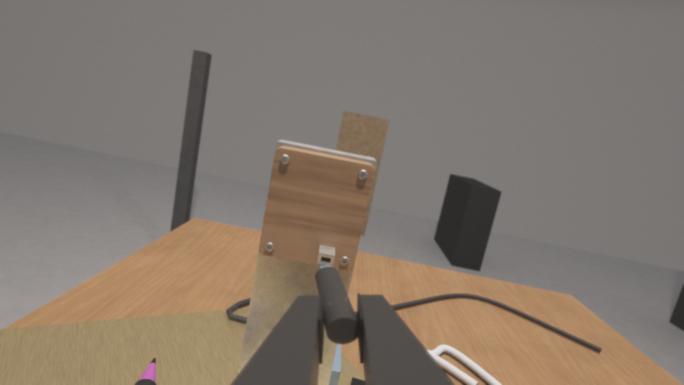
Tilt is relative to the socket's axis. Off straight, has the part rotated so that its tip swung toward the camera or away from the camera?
Away from the camera
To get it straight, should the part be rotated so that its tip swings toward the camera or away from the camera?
Toward the camera
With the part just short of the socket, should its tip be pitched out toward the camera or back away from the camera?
Out toward the camera
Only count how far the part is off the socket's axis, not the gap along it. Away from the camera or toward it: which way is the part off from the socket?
toward
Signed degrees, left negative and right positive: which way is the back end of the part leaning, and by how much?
+6°
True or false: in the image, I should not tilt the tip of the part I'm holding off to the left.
True
